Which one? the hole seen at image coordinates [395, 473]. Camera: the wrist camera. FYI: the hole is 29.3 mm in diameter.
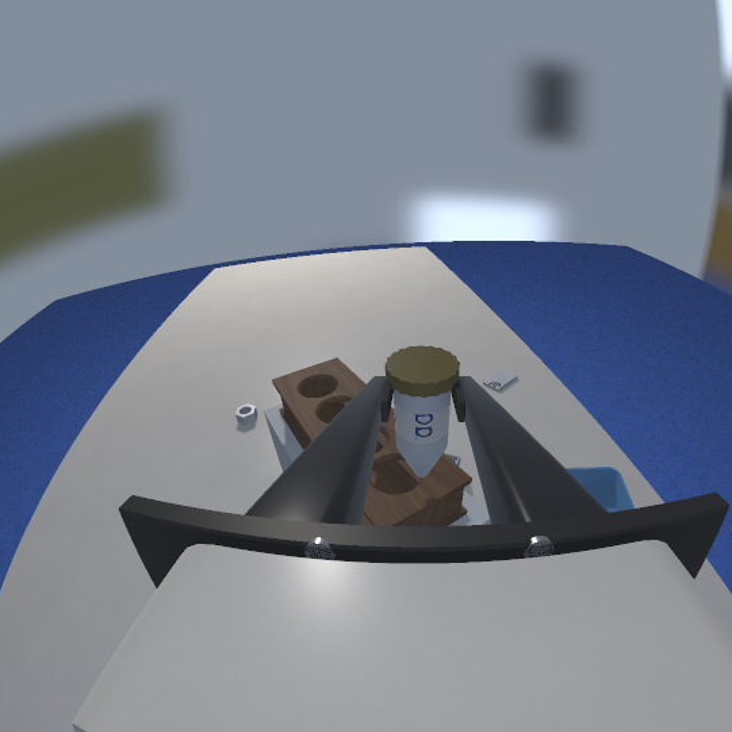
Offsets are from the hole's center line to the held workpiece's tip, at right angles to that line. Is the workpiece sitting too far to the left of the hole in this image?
No

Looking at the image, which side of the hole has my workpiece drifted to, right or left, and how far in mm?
Right, 14 mm

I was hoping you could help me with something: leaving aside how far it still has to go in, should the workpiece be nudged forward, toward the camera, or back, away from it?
back
